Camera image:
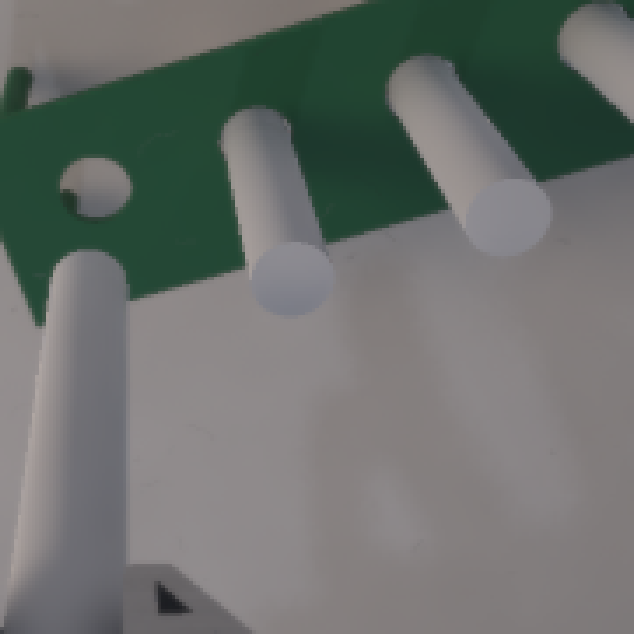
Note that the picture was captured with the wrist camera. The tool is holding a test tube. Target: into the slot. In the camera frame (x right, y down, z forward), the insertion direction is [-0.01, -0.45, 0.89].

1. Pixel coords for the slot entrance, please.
(95, 190)
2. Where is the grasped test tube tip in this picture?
(89, 282)
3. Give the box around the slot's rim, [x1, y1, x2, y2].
[58, 156, 131, 223]
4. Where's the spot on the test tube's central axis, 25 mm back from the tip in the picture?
(83, 366)
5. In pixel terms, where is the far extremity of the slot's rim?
(93, 223)
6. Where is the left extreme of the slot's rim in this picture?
(58, 188)
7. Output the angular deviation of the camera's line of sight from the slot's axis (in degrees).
23°
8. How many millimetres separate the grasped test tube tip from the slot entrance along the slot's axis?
34.6 mm
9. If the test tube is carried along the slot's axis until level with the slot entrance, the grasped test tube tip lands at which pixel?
(94, 185)
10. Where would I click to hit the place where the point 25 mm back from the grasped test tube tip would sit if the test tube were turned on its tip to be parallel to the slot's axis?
(83, 377)
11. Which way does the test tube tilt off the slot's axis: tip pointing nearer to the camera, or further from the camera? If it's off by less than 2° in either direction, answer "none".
further
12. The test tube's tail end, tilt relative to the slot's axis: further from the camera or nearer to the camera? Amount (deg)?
nearer, 3°
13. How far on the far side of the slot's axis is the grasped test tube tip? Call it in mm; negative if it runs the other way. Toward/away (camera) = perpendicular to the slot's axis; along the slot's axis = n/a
-0.9
